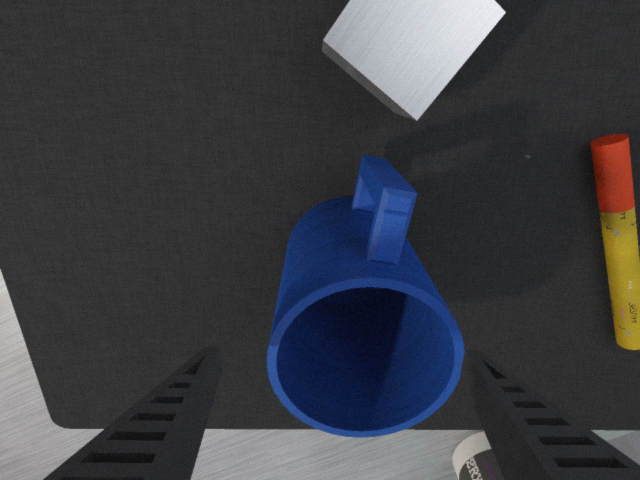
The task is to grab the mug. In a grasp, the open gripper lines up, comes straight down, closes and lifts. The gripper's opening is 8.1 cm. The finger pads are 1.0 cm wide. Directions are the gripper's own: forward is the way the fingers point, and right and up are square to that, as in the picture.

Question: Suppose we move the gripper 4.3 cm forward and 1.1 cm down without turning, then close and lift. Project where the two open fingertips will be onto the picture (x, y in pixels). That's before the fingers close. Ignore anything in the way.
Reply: (245, 315) and (424, 317)

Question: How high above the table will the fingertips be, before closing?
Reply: 6.9 cm

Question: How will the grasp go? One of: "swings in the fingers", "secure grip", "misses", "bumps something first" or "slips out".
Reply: bumps something first

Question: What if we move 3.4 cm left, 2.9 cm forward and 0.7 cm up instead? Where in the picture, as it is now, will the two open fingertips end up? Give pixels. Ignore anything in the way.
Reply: (149, 295) and (353, 299)

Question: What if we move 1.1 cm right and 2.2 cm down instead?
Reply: (255, 410) and (481, 412)

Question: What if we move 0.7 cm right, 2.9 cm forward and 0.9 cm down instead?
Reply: (255, 330) and (451, 333)

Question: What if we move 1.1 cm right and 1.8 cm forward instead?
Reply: (261, 328) and (475, 331)
